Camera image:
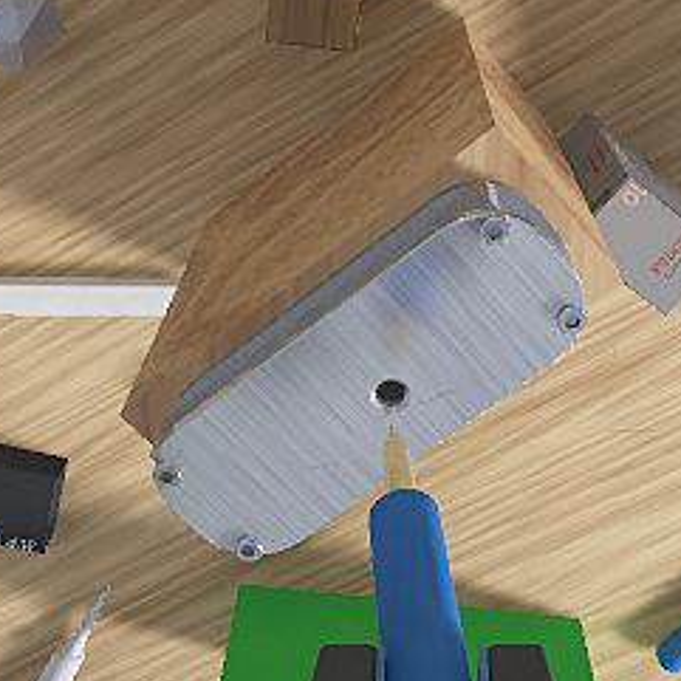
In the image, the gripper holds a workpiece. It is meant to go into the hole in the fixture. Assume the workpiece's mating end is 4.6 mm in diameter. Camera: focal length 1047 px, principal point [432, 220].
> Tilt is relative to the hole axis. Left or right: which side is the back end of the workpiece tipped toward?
Right
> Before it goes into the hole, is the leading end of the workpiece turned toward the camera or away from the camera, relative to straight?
toward
